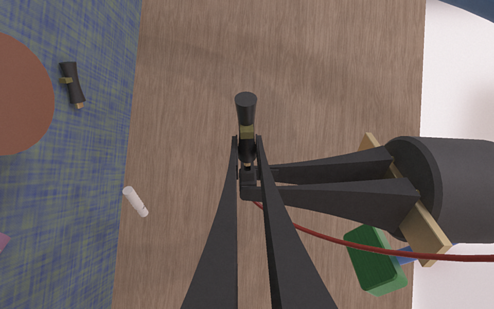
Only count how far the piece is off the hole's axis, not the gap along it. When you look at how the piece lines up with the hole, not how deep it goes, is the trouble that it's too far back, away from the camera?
No

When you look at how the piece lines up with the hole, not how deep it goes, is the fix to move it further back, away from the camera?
Yes

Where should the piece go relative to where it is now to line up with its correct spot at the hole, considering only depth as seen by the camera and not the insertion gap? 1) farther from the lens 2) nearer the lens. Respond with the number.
1
